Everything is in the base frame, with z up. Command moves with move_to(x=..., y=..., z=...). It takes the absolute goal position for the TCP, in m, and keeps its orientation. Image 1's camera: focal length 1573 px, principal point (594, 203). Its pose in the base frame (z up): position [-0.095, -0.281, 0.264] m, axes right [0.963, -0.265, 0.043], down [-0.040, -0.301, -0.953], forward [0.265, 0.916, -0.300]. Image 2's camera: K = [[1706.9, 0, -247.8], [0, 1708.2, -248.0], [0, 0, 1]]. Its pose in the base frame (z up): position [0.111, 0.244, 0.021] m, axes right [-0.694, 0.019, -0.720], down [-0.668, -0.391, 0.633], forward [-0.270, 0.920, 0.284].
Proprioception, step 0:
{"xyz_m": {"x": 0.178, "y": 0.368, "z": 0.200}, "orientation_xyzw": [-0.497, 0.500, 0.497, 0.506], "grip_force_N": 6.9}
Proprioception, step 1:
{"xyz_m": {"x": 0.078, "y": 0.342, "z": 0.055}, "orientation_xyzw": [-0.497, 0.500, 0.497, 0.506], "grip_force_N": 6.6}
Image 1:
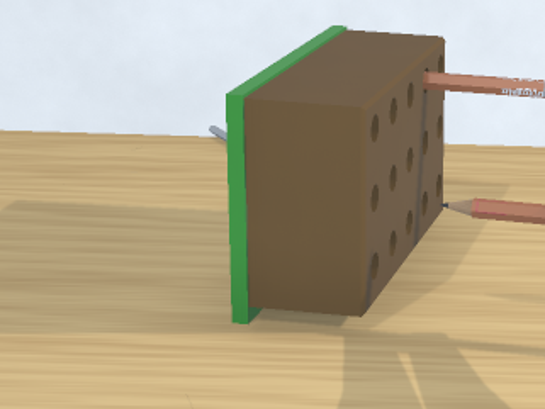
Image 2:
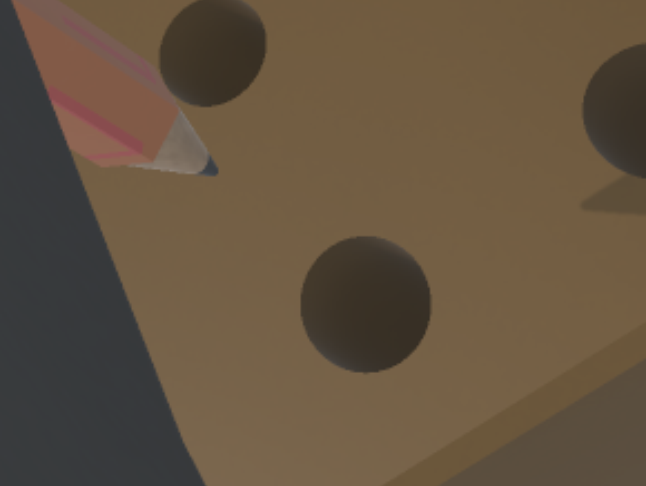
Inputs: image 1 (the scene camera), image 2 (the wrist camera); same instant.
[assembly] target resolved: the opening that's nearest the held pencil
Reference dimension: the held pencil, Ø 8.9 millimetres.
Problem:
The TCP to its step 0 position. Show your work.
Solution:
Now at {"x": 0.078, "y": 0.342, "z": 0.055}
Move by {"x": 0.100, "y": 0.026, "z": 0.145}
x: 0.078 + 0.100 = 0.178
y: 0.342 + 0.026 = 0.368
z: 0.055 + 0.145 = 0.200
Answer: move_to(x=0.178, y=0.368, z=0.200)
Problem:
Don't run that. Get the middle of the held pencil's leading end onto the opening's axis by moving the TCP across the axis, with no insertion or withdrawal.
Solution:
move_to(x=0.077, y=0.339, z=0.057)
